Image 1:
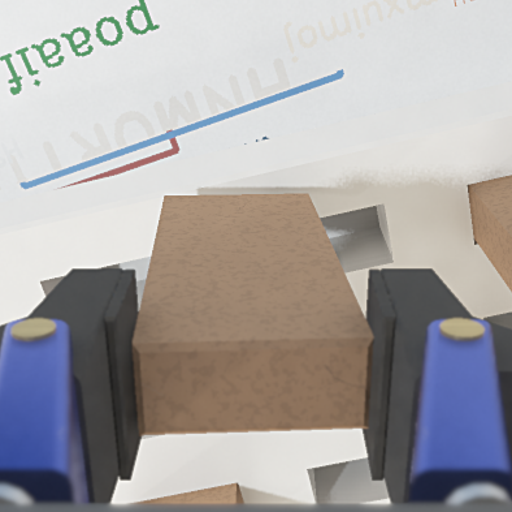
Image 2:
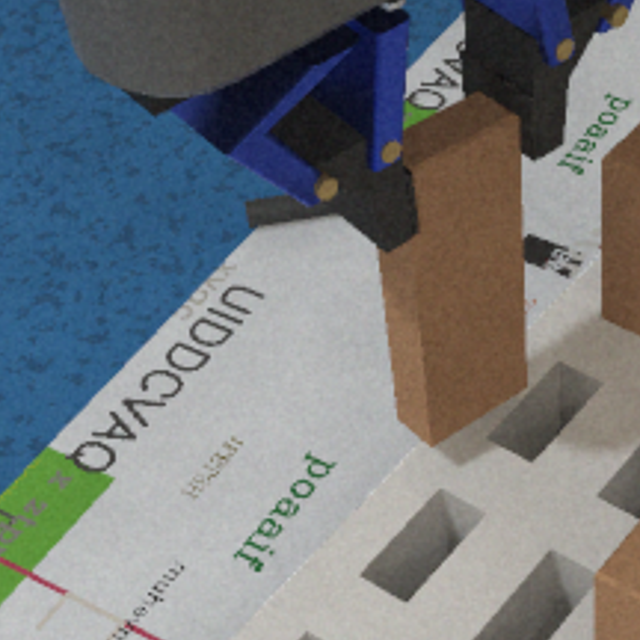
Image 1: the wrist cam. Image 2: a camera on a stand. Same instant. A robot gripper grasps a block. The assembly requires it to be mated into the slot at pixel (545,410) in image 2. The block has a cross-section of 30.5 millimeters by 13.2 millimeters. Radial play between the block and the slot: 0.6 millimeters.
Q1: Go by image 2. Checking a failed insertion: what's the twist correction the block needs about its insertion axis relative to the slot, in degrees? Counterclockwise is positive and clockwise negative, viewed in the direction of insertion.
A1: 13°
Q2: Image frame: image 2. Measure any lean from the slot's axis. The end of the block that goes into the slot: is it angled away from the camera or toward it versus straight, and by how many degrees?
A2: Toward the camera, 4°
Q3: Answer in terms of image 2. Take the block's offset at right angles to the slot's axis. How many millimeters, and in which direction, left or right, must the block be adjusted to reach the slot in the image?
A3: 20 mm, right
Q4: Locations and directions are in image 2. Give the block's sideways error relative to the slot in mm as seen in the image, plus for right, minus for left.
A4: -20 mm
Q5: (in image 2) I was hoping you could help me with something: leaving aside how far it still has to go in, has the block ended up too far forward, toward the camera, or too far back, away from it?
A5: forward
